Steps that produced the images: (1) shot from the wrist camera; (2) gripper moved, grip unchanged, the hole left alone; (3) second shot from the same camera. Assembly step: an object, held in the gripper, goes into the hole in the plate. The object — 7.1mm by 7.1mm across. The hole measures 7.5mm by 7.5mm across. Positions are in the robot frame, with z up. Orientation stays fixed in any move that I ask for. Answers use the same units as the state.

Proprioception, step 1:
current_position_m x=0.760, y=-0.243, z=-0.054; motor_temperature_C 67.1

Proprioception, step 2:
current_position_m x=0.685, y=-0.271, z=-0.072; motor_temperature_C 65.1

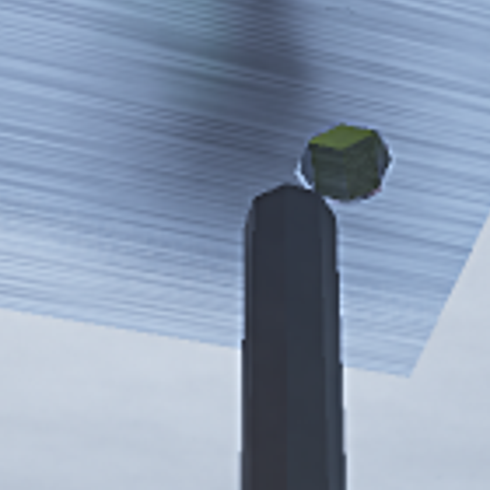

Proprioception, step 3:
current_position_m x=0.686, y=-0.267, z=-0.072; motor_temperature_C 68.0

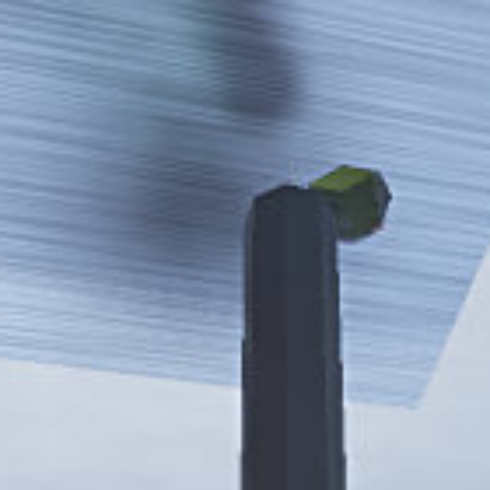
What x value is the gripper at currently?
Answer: 0.686
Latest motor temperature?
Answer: 68.0 C
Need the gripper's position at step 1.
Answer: x=0.760, y=-0.243, z=-0.054
